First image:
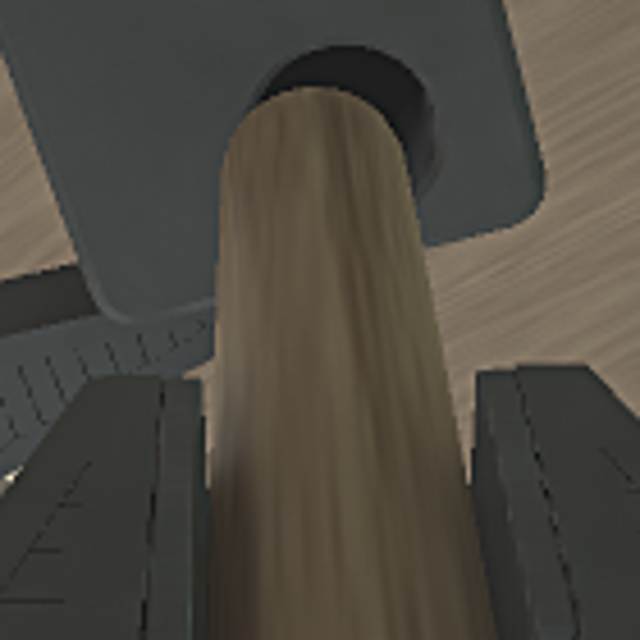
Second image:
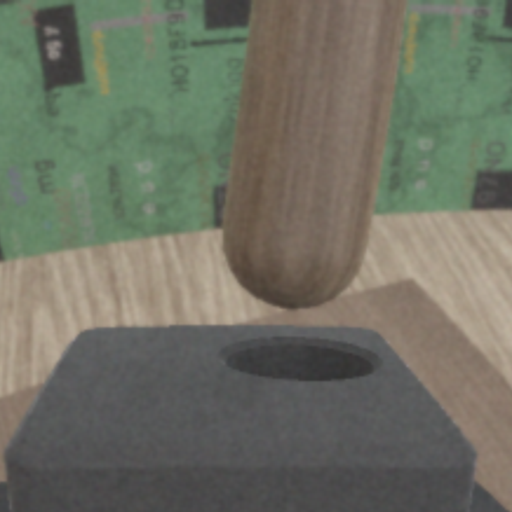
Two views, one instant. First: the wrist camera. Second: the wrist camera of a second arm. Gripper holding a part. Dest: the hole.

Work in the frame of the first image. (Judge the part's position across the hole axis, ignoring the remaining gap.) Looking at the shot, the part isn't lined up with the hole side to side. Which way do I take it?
Right
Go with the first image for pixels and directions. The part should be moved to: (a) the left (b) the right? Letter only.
b
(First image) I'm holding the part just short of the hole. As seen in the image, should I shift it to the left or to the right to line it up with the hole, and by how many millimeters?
To the right, 3.1 mm
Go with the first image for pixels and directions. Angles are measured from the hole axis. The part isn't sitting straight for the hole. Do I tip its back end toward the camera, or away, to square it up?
Toward
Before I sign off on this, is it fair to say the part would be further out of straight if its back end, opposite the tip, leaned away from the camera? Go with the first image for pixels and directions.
Yes
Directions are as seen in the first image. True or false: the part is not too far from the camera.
True
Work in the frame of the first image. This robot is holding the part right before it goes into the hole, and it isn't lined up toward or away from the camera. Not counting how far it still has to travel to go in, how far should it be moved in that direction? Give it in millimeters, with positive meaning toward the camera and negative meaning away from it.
-1.8 mm
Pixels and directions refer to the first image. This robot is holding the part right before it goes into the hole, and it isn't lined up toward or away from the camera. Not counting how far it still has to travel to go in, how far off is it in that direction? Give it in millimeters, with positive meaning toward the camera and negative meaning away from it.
+1.8 mm
